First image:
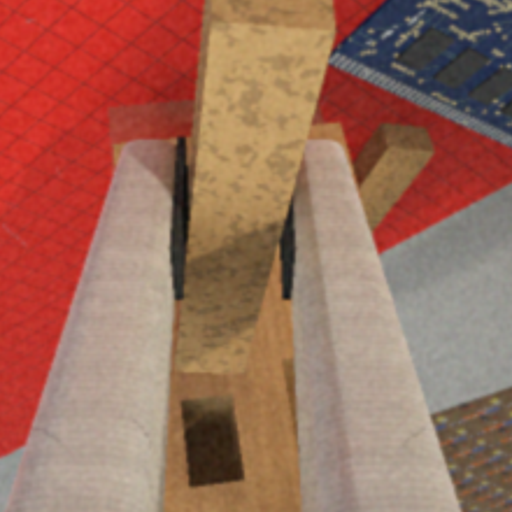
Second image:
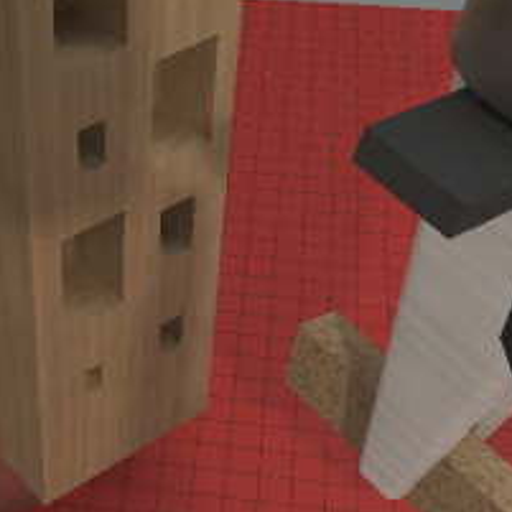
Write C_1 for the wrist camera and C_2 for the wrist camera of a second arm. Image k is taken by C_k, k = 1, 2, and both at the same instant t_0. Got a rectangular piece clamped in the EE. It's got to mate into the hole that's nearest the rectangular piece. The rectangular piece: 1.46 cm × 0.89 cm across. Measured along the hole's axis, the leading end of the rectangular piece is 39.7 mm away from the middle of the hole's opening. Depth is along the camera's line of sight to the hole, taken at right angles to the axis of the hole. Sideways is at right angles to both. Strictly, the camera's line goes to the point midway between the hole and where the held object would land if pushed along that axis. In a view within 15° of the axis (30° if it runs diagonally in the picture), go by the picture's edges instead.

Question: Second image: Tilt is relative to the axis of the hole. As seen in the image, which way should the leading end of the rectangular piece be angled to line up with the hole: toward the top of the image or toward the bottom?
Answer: bottom
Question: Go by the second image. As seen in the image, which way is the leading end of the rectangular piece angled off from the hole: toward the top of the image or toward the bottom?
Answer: top
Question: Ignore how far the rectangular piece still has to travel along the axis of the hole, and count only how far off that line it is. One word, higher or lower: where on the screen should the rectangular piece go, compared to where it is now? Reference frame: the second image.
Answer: higher
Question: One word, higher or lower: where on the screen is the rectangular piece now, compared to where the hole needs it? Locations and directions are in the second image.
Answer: lower
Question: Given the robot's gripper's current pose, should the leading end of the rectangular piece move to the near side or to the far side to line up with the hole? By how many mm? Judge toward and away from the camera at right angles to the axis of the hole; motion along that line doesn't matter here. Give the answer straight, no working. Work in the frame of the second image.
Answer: 1.8 mm to the near side
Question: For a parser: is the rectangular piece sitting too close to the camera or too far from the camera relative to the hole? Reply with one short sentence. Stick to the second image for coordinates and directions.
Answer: It is too far from the camera.
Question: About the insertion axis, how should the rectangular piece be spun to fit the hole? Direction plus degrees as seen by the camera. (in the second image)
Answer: CCW 8°
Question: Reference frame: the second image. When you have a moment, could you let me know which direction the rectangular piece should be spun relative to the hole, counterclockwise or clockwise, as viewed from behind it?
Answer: Counterclockwise
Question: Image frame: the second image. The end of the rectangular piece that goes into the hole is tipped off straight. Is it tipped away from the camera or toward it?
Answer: away
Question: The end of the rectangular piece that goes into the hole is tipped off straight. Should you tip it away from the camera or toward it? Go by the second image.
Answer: toward
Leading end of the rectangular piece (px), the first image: x=209, y=321
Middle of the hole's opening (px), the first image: x=211, y=439
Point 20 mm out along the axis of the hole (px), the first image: x=211, y=394
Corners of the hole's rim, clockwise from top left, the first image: x=180, y=400, x=232, y=393, x=245, y=480, x=189, y=488
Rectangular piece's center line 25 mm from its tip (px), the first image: x=227, y=216
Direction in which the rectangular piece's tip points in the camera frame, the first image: [-0.10, 0.61, 0.79]
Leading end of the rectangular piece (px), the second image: x=309, y=345
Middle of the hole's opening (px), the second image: x=176, y=229
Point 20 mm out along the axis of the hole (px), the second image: x=241, y=281
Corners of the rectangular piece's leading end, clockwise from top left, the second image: x=299, y=323, x=335, y=310, x=318, y=366, x=283, y=380
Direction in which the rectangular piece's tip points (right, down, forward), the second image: [-0.52, -0.58, 0.63]
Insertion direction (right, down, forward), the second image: [-0.58, -0.55, 0.60]
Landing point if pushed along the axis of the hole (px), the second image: x=175, y=238
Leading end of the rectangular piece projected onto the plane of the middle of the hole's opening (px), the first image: x=210, y=425
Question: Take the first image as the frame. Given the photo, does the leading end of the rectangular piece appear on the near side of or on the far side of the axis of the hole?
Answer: Far side
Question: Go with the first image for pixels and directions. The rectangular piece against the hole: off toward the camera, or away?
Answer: away
